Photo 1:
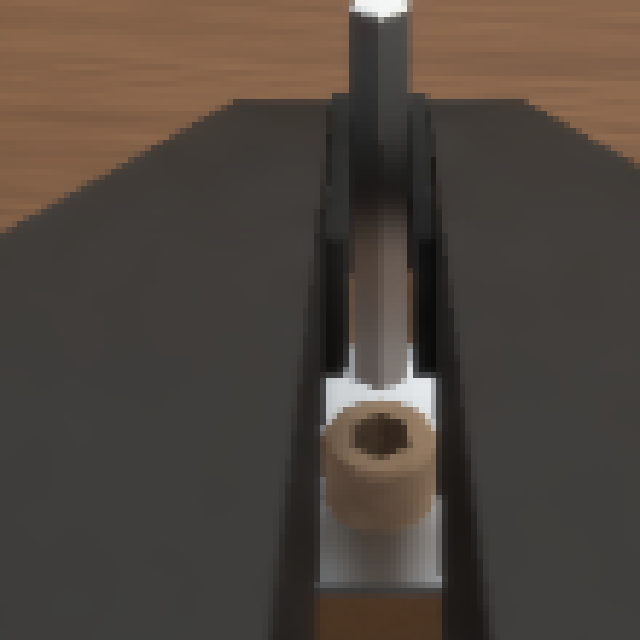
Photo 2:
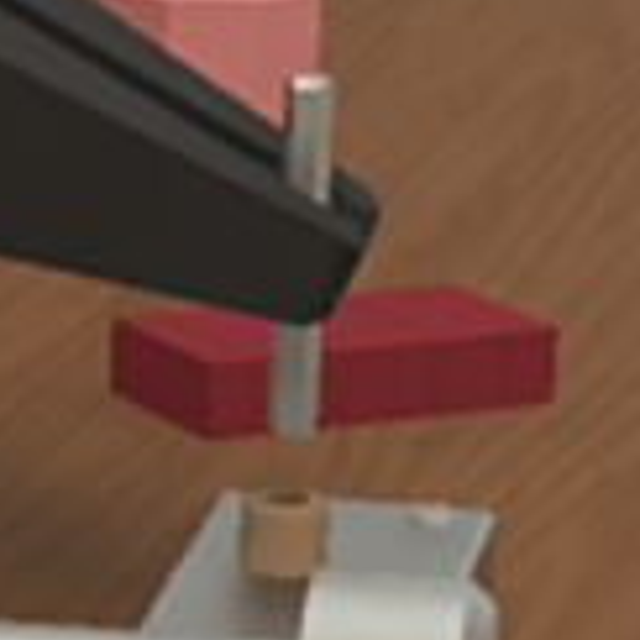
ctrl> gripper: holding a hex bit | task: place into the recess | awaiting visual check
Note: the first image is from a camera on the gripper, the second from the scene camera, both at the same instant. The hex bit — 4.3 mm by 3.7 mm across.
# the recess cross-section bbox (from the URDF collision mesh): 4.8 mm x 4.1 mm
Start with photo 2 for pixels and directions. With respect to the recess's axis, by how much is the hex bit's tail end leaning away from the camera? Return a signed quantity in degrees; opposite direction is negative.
0.0
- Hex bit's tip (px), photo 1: (380, 372)
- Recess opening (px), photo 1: (379, 435)
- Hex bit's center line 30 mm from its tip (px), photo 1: (379, 28)
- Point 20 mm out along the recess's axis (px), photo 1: (379, 225)
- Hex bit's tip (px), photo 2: (291, 433)
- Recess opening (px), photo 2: (286, 498)
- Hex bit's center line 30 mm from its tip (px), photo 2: (308, 106)
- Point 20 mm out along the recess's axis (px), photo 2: (297, 284)
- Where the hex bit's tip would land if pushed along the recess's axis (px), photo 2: (287, 499)
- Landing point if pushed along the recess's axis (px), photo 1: (380, 433)

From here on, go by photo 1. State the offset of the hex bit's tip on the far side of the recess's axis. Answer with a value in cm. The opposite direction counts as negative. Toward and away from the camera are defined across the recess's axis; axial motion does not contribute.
+0.02
